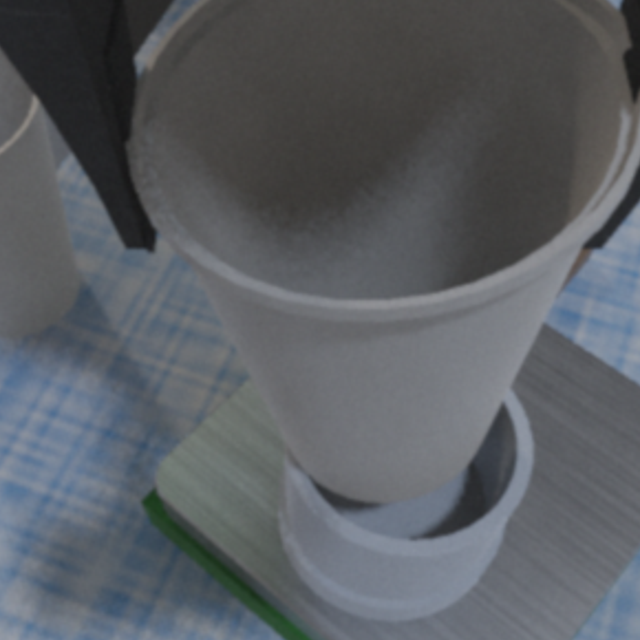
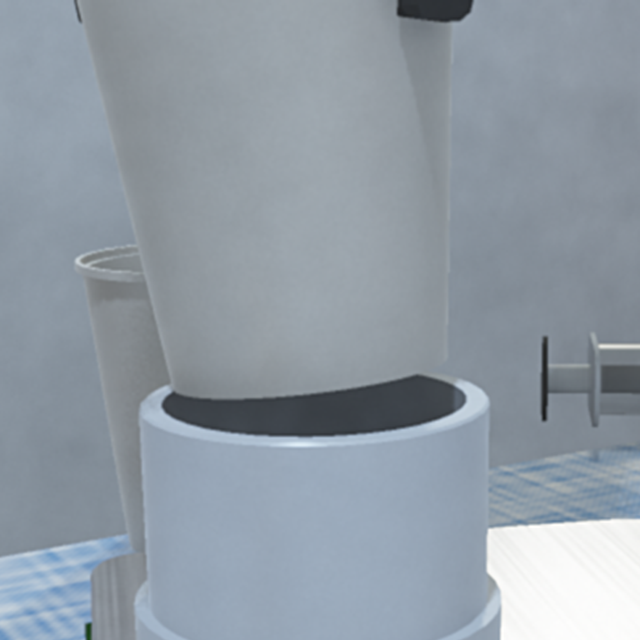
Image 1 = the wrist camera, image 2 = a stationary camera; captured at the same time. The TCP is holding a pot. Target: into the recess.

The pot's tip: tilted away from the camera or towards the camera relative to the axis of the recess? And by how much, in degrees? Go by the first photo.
Away, 2°
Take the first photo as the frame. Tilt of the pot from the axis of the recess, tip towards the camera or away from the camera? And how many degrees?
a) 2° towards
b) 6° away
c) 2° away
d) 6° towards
c
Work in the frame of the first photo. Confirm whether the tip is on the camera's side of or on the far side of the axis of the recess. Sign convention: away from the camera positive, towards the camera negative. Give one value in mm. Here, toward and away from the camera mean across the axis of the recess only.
3.7
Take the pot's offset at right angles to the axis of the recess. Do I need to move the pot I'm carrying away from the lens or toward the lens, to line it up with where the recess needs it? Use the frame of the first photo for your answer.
I need to move it toward the lens.
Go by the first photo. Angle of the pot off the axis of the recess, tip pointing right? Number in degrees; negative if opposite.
6
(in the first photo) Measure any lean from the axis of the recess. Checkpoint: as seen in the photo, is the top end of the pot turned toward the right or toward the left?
left
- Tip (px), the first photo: (383, 409)
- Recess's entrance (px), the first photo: (408, 438)
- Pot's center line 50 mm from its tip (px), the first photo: (380, 220)
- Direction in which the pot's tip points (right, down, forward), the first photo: [0.11, 0.38, 0.92]
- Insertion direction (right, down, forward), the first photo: [0.00, 0.39, 0.92]
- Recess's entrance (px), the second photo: (313, 398)
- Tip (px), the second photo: (309, 371)
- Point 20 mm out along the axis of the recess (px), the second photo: (310, 254)
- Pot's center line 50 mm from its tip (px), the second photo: (268, 12)
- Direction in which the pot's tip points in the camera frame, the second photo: [0.11, 0.98, 0.17]
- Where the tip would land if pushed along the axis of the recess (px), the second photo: (310, 387)
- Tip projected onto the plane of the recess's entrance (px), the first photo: (382, 415)
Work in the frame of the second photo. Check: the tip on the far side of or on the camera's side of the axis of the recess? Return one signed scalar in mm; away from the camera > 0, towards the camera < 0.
7.0
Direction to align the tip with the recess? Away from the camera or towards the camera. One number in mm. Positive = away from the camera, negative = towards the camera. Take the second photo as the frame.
-7.0
